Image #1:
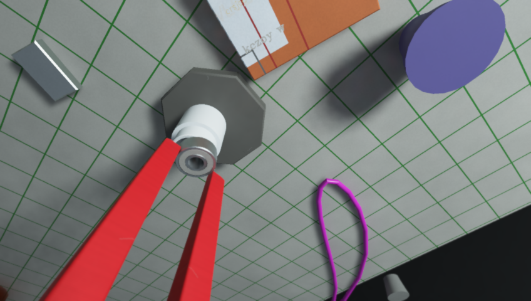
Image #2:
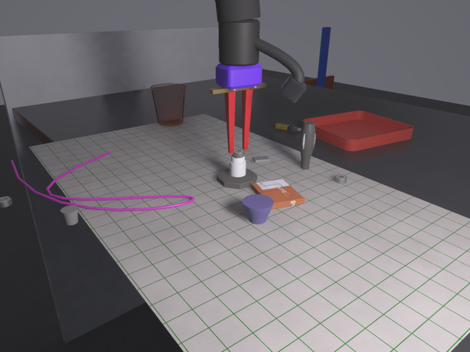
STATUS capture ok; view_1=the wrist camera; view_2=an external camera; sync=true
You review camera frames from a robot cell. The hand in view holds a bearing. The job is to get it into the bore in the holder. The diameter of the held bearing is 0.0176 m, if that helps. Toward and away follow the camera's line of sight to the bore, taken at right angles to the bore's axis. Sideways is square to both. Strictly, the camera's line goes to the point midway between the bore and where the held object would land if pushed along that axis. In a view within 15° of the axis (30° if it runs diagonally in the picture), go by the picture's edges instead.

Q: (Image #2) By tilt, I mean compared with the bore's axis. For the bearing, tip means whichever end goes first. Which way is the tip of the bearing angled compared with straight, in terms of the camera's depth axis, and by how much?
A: Away from the camera, 6°
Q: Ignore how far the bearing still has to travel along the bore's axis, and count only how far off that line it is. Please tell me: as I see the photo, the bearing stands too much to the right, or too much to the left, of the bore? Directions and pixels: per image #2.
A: Too much to the right
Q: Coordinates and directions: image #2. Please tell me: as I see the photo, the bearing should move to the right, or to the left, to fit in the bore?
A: To the left
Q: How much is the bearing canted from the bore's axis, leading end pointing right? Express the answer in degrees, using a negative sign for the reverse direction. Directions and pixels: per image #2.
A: 4
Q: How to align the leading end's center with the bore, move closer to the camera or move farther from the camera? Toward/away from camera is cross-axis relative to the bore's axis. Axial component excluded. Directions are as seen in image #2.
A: farther
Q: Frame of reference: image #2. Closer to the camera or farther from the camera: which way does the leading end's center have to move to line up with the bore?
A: farther
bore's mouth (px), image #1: (192, 153)
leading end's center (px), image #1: (197, 152)
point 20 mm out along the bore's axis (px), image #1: (180, 181)
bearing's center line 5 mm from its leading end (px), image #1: (196, 159)
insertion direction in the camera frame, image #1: [0.00, -0.57, 0.82]
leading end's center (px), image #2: (238, 155)
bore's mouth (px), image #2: (237, 155)
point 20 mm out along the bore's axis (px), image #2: (237, 143)
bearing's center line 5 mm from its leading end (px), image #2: (238, 152)
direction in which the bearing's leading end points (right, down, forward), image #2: [0.07, 0.86, 0.51]
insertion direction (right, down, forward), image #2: [-0.01, 0.91, 0.42]
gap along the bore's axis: 2.3 mm
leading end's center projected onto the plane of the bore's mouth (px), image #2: (238, 156)
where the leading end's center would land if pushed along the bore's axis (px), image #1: (198, 149)
